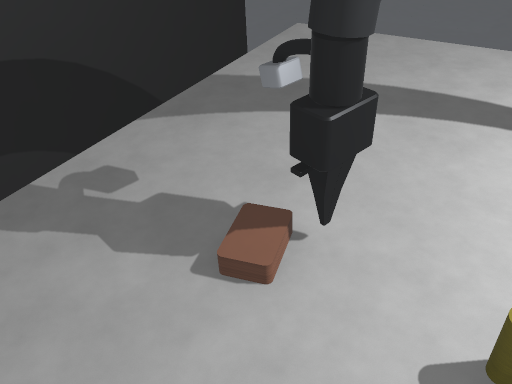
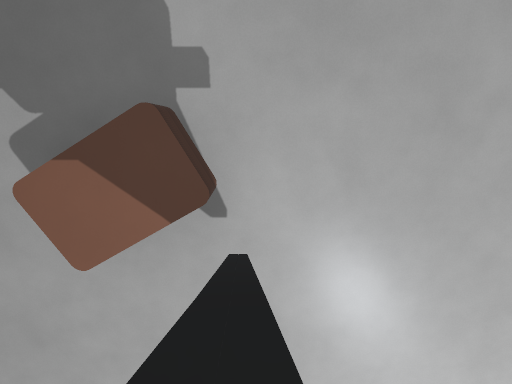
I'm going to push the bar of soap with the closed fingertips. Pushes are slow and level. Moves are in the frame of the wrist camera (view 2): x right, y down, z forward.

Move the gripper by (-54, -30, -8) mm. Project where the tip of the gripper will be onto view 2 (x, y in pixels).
(138, 205)

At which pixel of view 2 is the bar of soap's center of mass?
(123, 187)

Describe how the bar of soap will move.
It slides along with almost no turn.

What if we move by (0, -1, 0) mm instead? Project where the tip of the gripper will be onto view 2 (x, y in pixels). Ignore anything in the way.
(238, 255)

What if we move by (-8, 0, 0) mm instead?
(223, 256)
